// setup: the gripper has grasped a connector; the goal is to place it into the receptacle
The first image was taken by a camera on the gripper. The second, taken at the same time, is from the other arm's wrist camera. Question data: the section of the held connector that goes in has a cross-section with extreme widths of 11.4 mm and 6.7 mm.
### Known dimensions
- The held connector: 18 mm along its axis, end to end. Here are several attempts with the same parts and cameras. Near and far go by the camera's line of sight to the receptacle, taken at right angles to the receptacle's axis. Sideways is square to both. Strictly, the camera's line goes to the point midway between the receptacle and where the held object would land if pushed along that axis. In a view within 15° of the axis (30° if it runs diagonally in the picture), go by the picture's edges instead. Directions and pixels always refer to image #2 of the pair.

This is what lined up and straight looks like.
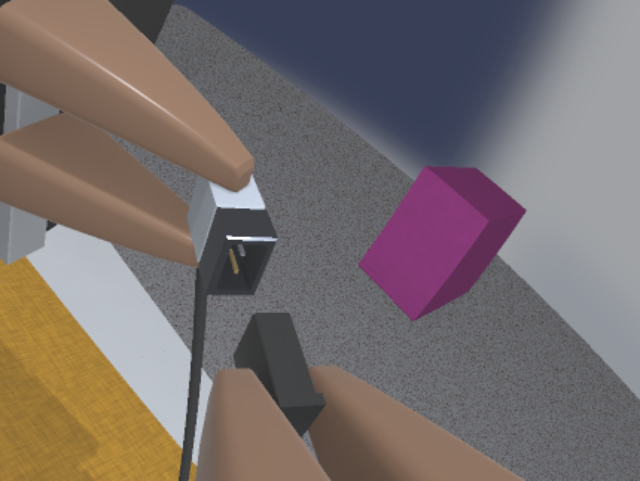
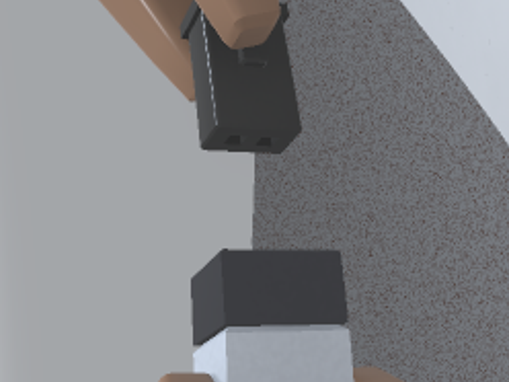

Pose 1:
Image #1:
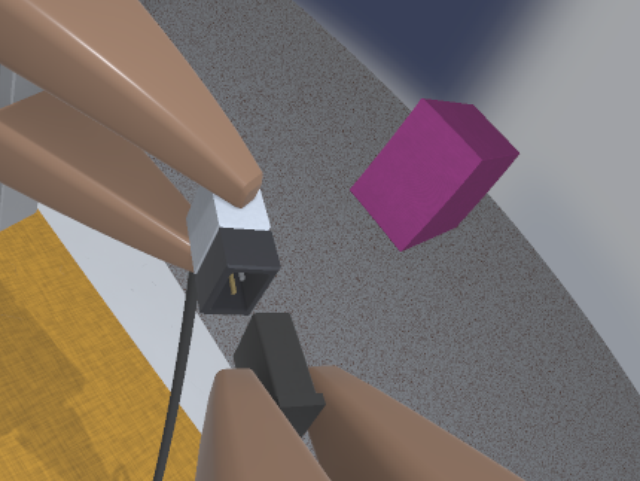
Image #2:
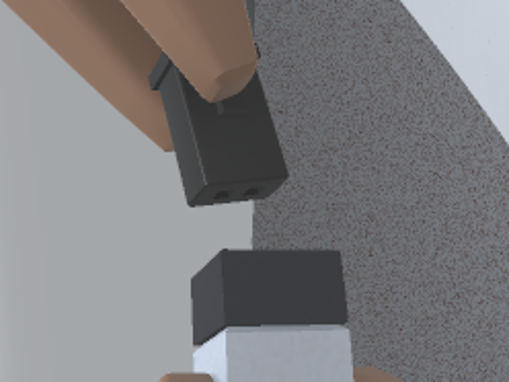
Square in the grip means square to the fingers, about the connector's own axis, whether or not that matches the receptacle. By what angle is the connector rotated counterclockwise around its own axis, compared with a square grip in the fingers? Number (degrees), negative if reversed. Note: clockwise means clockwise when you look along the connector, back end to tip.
0.0

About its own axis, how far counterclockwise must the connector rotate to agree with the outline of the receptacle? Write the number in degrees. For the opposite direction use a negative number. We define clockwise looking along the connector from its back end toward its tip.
-2.1

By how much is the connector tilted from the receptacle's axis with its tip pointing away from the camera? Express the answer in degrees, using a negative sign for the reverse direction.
3.9

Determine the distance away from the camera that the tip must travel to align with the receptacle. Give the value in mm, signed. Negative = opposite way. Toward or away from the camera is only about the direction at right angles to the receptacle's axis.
-0.9

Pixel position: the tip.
x=239, y=193

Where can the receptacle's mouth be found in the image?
x=264, y=263

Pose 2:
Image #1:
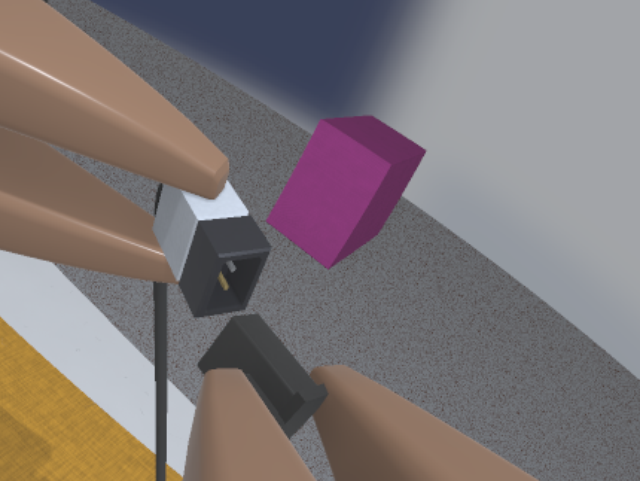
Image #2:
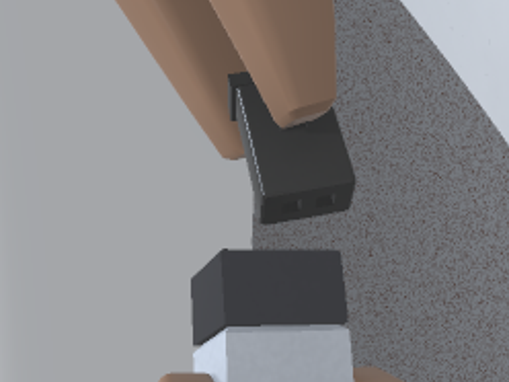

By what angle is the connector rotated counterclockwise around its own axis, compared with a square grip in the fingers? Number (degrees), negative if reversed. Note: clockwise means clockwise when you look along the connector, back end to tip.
-18.6

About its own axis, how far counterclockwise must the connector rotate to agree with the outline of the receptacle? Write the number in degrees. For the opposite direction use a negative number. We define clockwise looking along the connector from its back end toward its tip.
18.7

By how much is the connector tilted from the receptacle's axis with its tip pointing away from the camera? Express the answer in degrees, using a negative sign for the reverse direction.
-10.1

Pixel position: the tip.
x=308, y=204

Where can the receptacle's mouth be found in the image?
x=264, y=263
